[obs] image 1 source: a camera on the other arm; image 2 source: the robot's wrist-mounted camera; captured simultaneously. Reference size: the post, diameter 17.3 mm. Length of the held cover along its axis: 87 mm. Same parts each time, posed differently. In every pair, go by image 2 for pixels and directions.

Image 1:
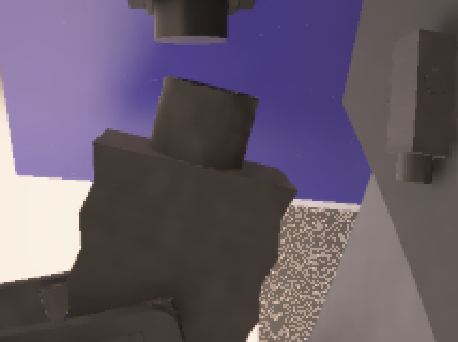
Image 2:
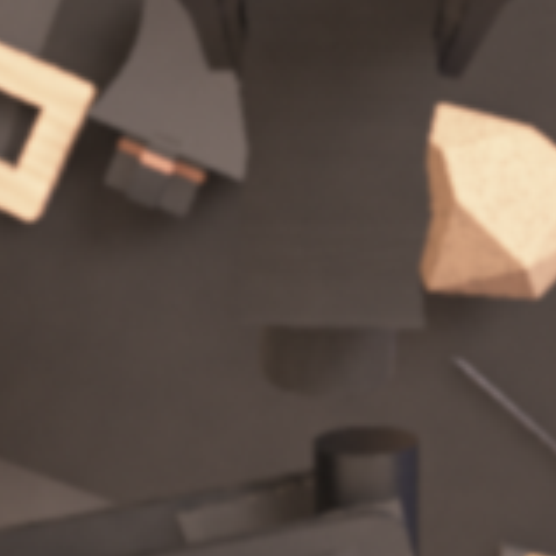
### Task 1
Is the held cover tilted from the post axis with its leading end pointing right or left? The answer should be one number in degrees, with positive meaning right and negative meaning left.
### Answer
-4.0
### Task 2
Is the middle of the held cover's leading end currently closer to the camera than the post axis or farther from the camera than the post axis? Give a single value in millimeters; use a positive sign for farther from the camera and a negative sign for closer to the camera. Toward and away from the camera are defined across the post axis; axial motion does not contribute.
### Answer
4.5
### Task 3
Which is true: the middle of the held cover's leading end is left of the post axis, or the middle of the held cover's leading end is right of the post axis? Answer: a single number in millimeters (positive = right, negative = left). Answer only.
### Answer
-6.0
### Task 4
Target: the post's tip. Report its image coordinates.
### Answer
x=365, y=440

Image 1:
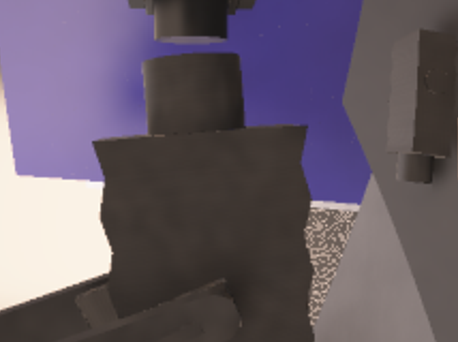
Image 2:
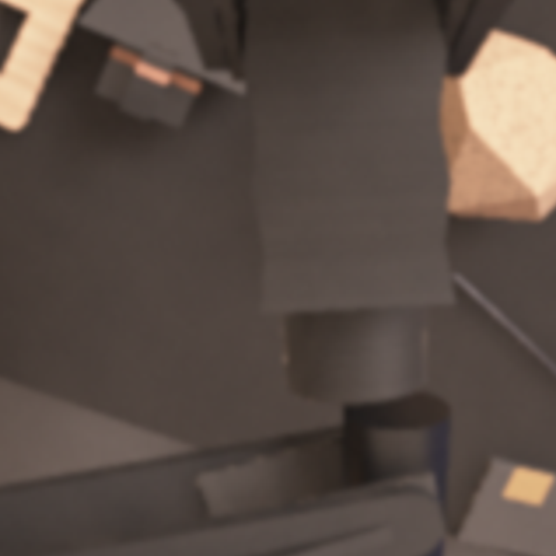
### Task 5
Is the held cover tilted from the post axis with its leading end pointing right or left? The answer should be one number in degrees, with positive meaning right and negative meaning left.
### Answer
2.7
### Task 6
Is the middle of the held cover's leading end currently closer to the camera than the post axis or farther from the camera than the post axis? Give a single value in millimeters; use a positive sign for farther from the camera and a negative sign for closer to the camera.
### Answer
-0.9
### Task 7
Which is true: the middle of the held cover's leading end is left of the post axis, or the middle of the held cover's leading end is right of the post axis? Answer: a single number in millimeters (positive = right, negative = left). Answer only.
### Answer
-6.4
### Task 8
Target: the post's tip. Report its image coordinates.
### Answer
x=396, y=408

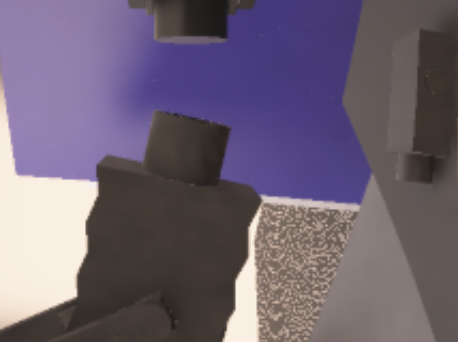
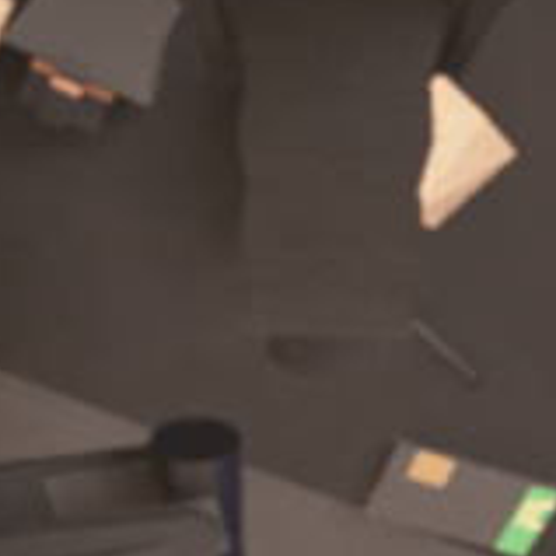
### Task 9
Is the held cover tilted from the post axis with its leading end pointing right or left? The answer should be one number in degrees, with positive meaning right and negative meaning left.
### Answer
0.3
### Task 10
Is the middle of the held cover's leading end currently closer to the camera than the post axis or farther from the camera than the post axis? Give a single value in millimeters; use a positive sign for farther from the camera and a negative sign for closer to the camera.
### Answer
0.0
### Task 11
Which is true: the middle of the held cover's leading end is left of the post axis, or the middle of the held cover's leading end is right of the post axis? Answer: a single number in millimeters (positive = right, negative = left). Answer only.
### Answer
23.1
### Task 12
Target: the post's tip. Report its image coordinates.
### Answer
x=194, y=439

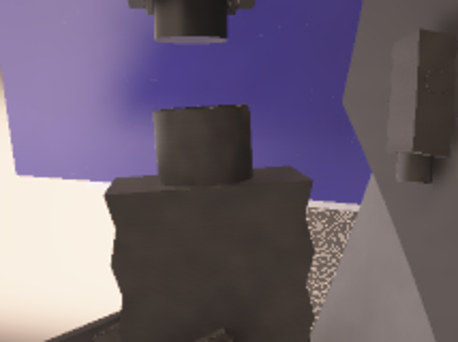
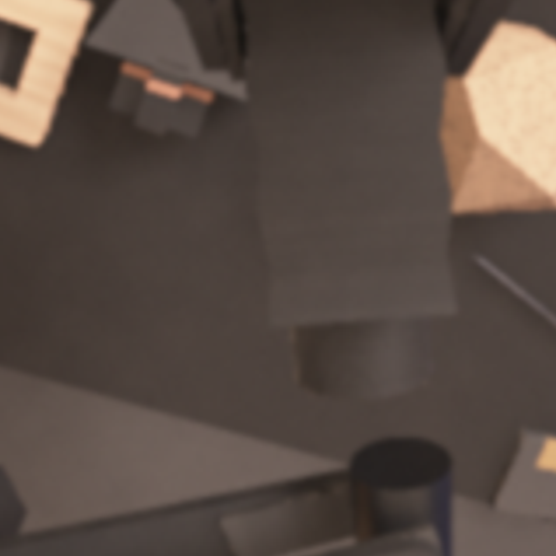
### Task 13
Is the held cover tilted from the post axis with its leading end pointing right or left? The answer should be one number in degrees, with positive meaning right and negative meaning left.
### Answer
0.0
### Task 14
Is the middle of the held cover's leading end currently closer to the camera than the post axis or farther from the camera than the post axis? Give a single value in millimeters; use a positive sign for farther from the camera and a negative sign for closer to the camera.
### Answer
1.9
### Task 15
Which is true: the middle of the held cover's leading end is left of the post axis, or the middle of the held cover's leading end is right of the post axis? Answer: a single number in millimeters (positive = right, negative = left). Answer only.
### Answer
-5.3
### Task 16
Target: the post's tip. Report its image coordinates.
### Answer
x=400, y=462

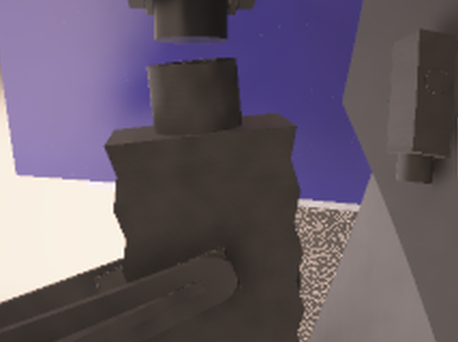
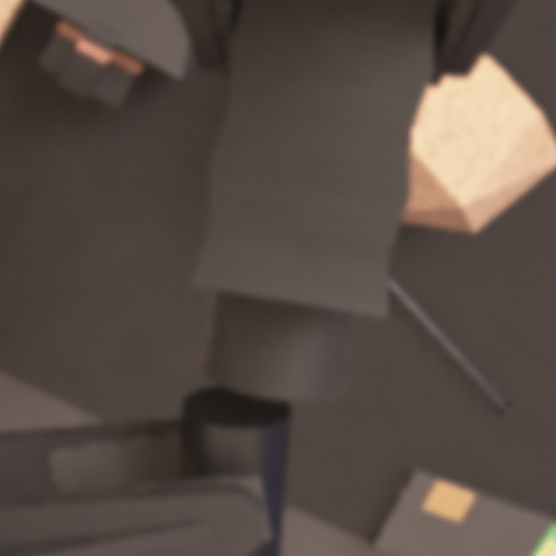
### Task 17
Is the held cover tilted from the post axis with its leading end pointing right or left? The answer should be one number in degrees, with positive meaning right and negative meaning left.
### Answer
-5.5
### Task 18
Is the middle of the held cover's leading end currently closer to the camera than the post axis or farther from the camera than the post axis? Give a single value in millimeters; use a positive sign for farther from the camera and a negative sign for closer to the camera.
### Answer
0.1
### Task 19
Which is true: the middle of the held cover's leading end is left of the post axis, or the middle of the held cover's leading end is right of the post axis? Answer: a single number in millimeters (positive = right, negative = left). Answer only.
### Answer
5.3
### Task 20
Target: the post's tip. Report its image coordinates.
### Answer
x=236, y=405
